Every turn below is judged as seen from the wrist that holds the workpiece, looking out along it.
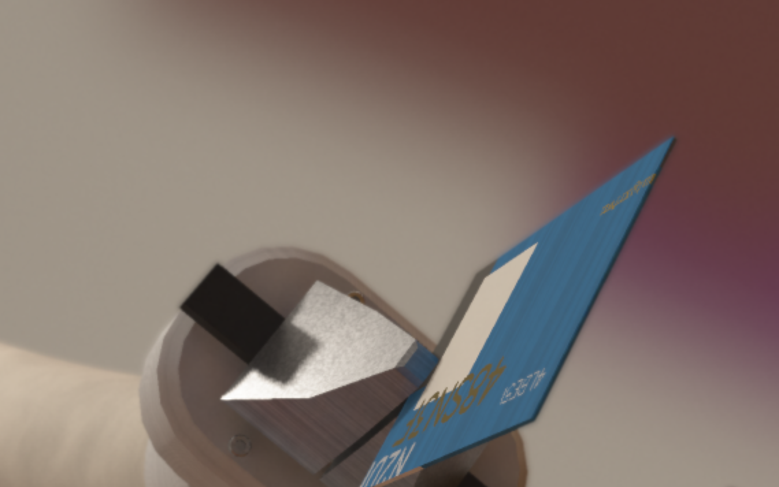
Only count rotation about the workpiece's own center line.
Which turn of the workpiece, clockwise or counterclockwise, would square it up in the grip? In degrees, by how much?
counterclockwise, 8°
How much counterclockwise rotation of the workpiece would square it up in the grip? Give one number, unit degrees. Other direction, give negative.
+8
